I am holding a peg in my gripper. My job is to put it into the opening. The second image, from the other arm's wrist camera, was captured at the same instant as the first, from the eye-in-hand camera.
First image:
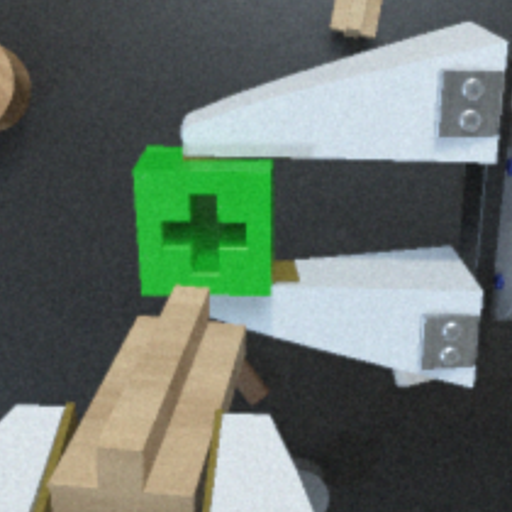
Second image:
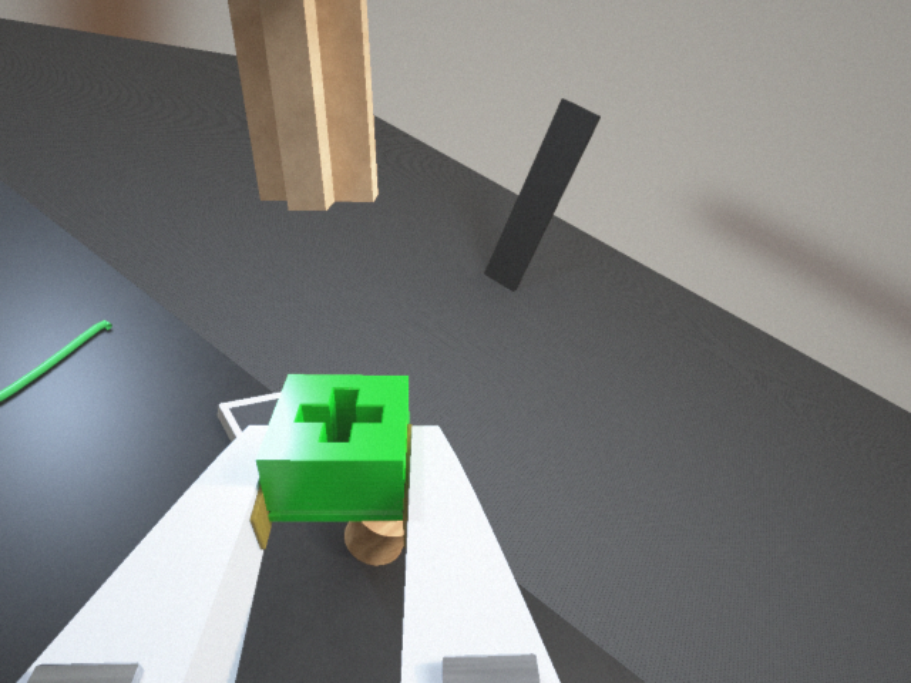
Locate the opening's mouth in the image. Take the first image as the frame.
(204, 235)
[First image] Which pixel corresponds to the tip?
(192, 334)
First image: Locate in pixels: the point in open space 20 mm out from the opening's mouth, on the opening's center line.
(195, 265)
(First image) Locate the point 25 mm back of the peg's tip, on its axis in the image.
(164, 402)
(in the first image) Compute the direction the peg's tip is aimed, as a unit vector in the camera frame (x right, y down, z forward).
[0.04, -0.44, 0.90]
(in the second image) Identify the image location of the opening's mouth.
(340, 413)
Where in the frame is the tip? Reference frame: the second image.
(320, 197)
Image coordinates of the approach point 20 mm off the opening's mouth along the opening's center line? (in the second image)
(334, 350)
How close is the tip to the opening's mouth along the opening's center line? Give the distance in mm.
59 mm
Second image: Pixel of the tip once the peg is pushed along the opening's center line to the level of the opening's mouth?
(342, 423)
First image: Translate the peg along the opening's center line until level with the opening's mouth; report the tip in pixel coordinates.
(219, 231)
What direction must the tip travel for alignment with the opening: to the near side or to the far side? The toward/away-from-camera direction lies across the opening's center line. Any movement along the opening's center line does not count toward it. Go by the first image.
far side
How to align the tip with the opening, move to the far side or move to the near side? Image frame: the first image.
far side
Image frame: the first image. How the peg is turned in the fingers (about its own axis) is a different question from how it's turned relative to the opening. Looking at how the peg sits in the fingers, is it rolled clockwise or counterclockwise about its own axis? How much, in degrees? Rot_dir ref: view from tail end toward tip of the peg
0°
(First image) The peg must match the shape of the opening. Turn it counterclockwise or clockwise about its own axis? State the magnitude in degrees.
3° counterclockwise
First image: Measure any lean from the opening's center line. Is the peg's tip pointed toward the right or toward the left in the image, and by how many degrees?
Toward the right, 4°
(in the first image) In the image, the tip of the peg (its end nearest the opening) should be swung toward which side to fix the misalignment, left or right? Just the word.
left
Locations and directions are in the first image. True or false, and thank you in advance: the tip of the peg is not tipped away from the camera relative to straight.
True
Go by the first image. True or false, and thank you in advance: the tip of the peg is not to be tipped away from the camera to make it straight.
False
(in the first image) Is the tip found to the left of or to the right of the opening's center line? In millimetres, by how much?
4 mm right
